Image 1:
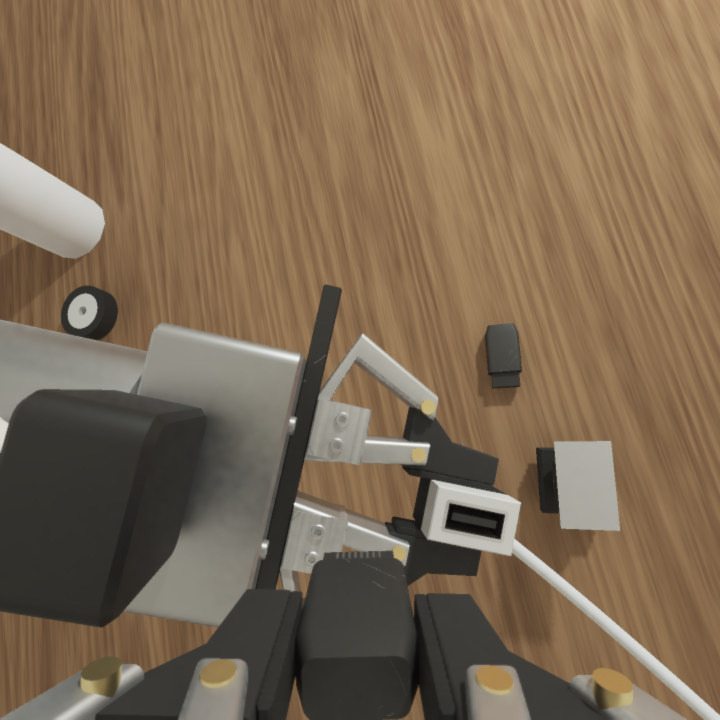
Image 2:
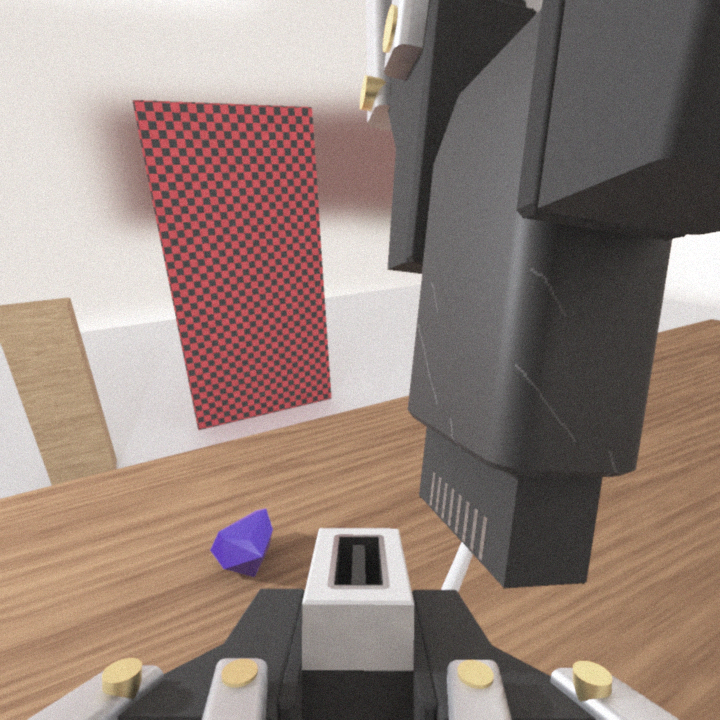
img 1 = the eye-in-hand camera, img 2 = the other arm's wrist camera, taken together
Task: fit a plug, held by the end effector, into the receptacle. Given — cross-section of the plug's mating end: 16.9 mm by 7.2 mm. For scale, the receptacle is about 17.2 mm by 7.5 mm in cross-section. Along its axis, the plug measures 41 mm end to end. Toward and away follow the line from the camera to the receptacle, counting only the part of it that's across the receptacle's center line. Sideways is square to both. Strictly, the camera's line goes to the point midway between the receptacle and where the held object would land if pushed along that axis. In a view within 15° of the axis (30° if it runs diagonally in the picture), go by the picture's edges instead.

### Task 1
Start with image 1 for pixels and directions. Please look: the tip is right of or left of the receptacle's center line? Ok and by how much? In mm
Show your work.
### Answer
Tip at x=359, y=565, receptacle at x=475, y=521
Gap along the axis ≈ 19.0 mm
Pushed straight in, it lands at x=355, y=540
Its miss has a component of 112.5 px left
Scale that way ≈ 3.43 px/mm
Offset = 112.5 / 3.43 = 32.8 mm
So: 32.8 mm left
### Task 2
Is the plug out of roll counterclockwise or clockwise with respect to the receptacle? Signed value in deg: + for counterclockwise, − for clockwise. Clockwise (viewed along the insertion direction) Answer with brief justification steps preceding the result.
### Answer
Across its tip, its midline runs from x=324, y=566 to x=393, y=564
Matched to the receptacle, that would run from x=325, y=558 to x=392, y=572
So it's rolled about 14° counterclockwise
So: 14
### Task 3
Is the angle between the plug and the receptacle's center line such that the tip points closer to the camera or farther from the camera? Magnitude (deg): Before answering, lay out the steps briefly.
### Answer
Tip at x=359, y=565
30 mm back along its center line: x=357, y=643
If it were straight, that would be at x=368, y=631
The difference has a component of 4.8 px farther from the camera
At about 5.64 px/mm, that's 4.8 / 5.64 = 0.9 mm
Its back end leans asin(0.9 / 30) = 2° that way, so its tip points closer to the camera
So: 2 degrees closer
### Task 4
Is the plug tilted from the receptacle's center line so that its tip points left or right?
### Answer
right
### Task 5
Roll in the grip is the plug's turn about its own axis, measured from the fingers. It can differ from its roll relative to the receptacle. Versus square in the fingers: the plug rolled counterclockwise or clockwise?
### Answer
counterclockwise
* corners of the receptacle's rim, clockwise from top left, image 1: x=449, y=502, x=505, y=514, x=500, y=539, x=444, y=528
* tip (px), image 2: x=487, y=533
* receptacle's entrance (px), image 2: x=358, y=558
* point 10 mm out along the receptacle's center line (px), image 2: x=359, y=501
